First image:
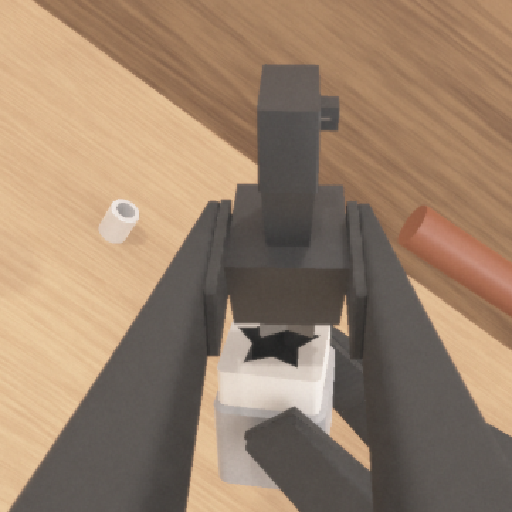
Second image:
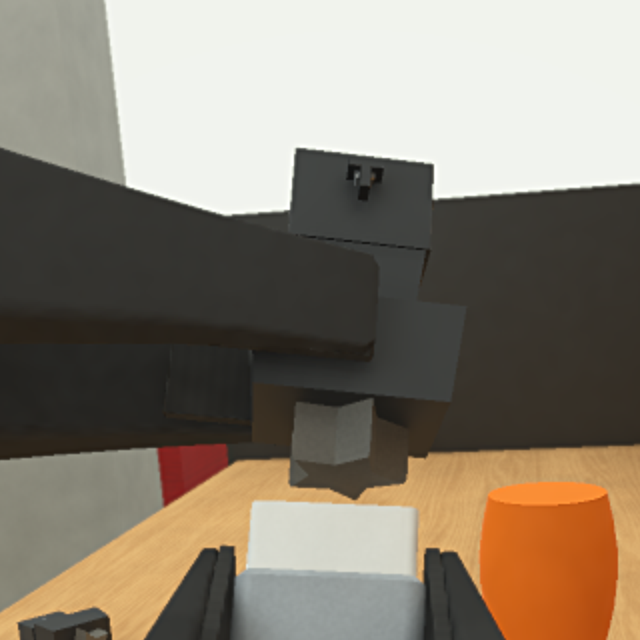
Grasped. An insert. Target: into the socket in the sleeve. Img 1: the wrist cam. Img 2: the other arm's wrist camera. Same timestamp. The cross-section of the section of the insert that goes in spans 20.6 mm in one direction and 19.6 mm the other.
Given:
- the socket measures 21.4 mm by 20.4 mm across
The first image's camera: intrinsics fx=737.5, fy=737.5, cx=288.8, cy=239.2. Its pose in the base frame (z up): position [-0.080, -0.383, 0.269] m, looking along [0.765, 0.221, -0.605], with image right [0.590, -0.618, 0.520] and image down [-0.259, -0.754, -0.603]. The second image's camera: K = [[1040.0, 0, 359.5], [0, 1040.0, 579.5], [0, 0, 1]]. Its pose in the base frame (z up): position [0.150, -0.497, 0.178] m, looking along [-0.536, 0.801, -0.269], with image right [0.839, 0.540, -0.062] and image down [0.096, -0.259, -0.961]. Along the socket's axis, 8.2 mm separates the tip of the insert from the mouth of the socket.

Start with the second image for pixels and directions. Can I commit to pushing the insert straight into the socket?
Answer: No. Twist the insert 7 degrees clockwise, as seen from its back end. Shift the insert 0.0028 m away from the viewer. Then push it straight in.
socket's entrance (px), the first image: (276, 340)
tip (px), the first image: (287, 315)
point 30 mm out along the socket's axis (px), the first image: (275, 240)
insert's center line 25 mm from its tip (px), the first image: (288, 228)
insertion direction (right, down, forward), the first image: [0.00, 0.84, 0.55]
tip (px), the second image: (342, 478)
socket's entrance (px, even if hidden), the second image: (338, 530)
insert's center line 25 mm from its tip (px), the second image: (350, 343)
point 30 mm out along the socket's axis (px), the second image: (348, 368)
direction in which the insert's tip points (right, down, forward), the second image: [-0.05, 0.96, -0.28]
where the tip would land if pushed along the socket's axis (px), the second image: (339, 525)
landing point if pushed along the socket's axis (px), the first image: (287, 340)

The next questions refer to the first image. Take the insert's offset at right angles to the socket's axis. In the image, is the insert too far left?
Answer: No

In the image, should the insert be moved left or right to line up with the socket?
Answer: Left
